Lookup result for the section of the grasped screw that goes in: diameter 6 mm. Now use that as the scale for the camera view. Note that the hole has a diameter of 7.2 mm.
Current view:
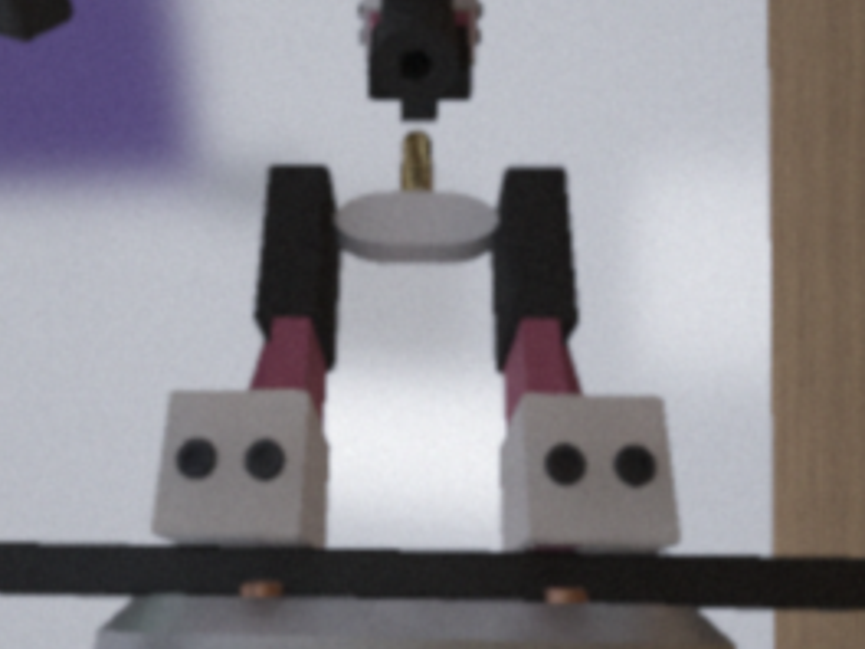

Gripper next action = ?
Swing the grasped screw's tail end 11° farther from the camera, pivoting on its tip. Shift the grasped screw 3.7 mm closer to the camera. Then push it straight in.
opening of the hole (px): [416, 65]
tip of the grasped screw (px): [417, 142]
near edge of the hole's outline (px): [416, 49]
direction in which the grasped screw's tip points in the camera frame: [0.03, -0.49, 0.87]
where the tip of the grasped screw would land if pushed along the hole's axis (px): [417, 80]
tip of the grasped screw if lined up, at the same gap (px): [415, 126]
